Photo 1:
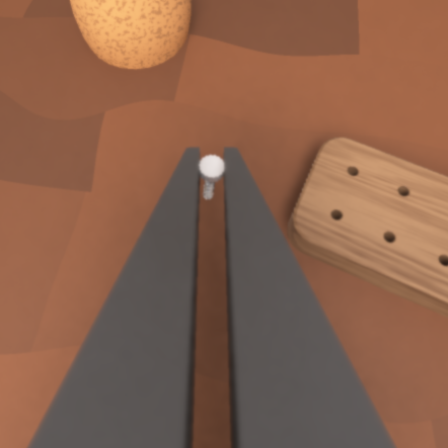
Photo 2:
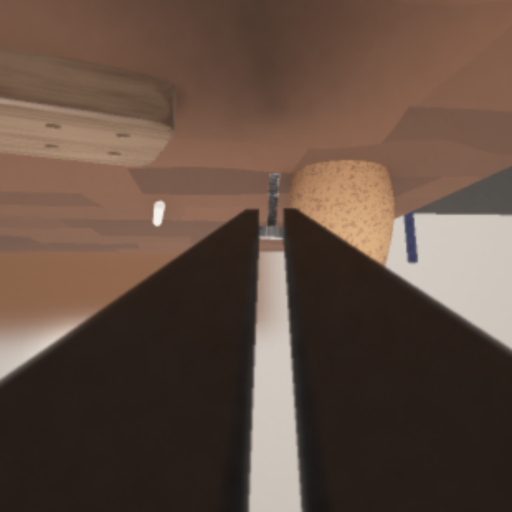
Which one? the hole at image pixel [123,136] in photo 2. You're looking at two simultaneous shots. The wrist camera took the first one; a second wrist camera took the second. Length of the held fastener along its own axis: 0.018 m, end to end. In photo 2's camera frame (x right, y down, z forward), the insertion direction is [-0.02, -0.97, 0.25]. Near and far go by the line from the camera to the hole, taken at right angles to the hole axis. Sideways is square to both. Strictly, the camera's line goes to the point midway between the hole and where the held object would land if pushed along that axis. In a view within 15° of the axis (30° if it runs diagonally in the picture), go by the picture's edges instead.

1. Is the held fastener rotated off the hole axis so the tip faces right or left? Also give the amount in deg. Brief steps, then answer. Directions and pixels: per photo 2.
Tip at [274, 174]
10 mm back along its center line: [272, 208]
If it were straight, that would be at [275, 208]
The difference has a component of 2.0 px left
At about 3.53 px/mm, that's 2.0 / 3.53 = 0.6 mm
Its back end leans asin(0.6 / 10) = 3° that way, so its tip points right
=> Right, 3°
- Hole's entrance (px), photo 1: [336, 214]
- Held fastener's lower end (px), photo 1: [208, 195]
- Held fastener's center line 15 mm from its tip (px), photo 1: [211, 171]
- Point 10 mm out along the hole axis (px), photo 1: [345, 203]
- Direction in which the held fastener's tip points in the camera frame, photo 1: [-0.07, 0.49, 0.87]
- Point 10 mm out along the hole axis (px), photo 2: [121, 170]
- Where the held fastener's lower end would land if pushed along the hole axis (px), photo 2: [274, 137]
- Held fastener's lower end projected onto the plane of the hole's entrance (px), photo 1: [208, 208]

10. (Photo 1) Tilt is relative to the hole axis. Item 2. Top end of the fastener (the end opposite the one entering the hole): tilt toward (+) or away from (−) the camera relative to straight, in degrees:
-5°

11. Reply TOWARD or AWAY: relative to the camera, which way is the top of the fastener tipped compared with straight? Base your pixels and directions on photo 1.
AWAY
